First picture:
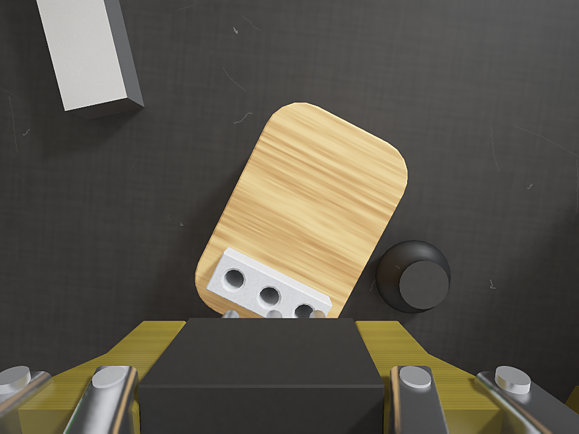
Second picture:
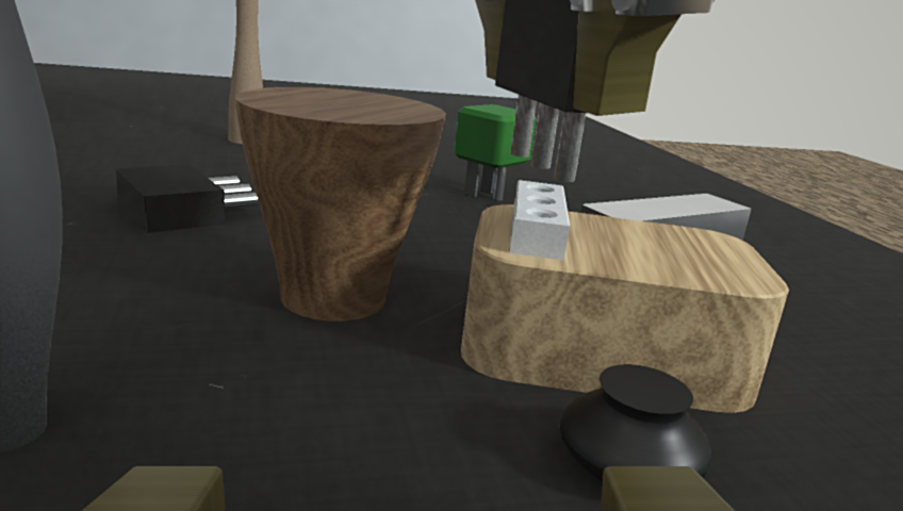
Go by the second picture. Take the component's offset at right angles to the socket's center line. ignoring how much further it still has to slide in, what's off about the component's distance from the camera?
it's too close

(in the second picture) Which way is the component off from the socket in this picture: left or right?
left

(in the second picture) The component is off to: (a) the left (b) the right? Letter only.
a

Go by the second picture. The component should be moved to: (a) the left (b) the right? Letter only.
b
